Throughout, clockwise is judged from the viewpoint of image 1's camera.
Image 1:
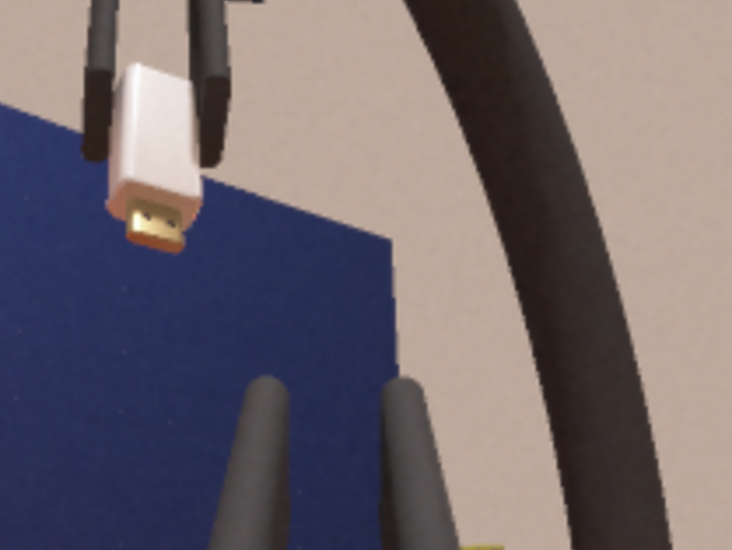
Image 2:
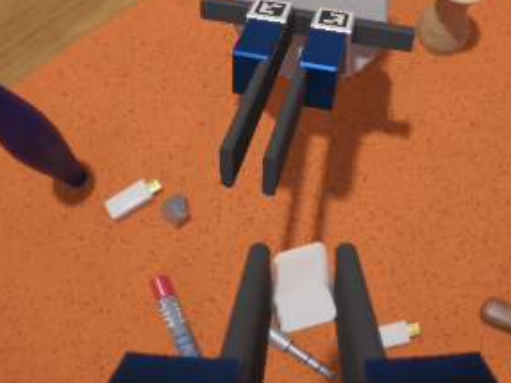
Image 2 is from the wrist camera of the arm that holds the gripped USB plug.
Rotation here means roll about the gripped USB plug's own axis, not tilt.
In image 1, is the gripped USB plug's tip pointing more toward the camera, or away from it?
toward

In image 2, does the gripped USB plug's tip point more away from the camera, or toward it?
away

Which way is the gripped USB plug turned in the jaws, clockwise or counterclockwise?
clockwise

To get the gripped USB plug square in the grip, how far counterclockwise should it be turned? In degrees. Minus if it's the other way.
18
